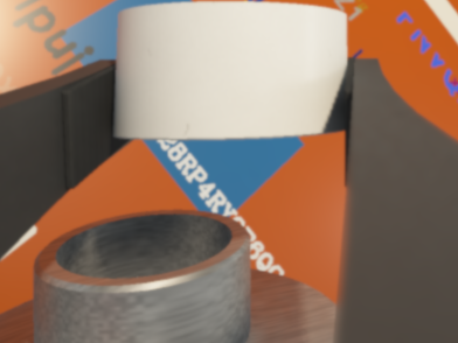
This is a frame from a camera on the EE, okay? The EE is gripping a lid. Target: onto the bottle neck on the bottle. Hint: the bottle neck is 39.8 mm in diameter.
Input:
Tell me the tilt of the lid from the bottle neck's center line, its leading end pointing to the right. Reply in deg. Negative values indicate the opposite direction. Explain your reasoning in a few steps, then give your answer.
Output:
Leading end at (234, 131)
20 mm back along its center line: (236, 29)
If it were straight, that would be at (234, 28)
The difference has a component of 2.8 px to the right
At about 5.19 px/mm, that's 2.8 / 5.19 = 0.5 mm
Its back end leans asin(0.5 / 20) = 1° that way, so its leading end points to the left
So: -1
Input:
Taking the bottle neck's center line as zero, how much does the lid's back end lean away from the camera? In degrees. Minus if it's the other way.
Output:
9
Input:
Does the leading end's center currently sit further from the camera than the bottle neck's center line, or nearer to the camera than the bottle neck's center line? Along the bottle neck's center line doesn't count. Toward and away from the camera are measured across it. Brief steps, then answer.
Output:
Leading end at (234, 131), bottle neck at (147, 242)
Gap along the axis ≈ 22.0 mm
Pushed straight on, it lands at (234, 245)
Its miss has a component of 12.0 px nearer to the camera
Scale that way ≈ 1.9 px/mm
Offset = 12.0 / 1.9 = 6.3 mm
So: nearer
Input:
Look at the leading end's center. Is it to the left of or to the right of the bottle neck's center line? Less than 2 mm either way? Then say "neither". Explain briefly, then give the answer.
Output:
Leading end at (234, 131), bottle neck at (147, 242)
Gap along the axis ≈ 22.0 mm
Pushed straight on, it lands at (234, 245)
Its miss has a component of 87.8 px to the right
Scale that way ≈ 5.34 px/mm
Offset = 87.8 / 5.34 = 16.4 mm
So: right
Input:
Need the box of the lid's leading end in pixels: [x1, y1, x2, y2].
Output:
[113, 125, 347, 140]
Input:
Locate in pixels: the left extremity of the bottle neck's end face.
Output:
(40, 252)
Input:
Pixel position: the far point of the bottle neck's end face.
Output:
(152, 210)
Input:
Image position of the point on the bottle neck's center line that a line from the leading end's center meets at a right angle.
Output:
(147, 130)
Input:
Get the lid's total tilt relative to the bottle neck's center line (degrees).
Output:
9°
